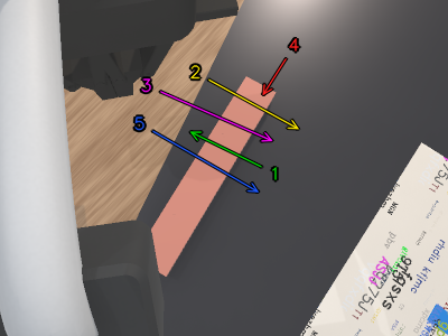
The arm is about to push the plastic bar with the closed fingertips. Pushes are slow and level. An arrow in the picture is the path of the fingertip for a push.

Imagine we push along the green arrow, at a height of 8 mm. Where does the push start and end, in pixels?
From [261, 166] to [191, 132]

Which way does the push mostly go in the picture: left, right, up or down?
left

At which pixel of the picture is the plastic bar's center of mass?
[207, 172]

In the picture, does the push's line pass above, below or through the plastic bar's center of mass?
Above it

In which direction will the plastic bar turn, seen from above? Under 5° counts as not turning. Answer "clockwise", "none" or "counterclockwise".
counterclockwise
